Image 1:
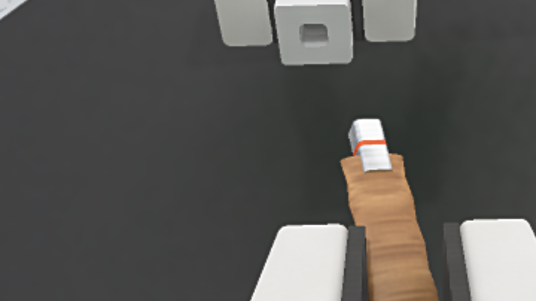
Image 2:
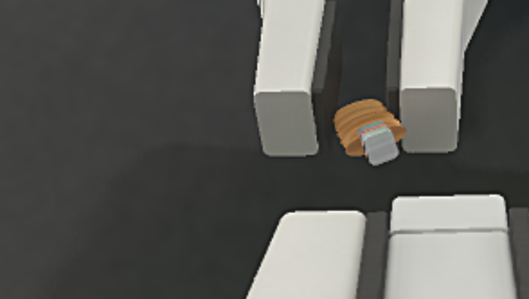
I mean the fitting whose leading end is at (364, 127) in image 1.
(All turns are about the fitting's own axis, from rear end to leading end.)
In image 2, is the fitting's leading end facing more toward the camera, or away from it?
toward
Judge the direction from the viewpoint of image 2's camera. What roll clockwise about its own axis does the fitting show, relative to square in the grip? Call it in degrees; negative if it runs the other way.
-17
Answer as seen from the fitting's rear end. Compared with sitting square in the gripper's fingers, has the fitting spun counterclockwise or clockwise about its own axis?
clockwise
